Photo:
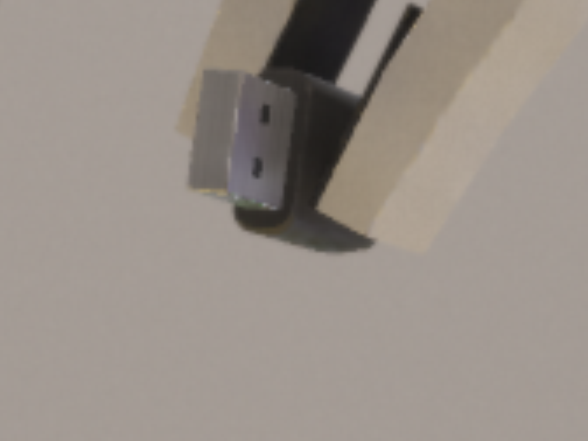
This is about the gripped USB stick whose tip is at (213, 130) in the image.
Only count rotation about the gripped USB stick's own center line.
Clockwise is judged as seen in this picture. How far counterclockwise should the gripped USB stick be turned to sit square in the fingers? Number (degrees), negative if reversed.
-20.8
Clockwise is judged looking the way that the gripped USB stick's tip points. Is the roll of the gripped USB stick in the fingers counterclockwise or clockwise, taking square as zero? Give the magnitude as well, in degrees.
20.8 deg clockwise
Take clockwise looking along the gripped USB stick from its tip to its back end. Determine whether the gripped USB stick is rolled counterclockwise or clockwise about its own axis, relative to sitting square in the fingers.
Counterclockwise
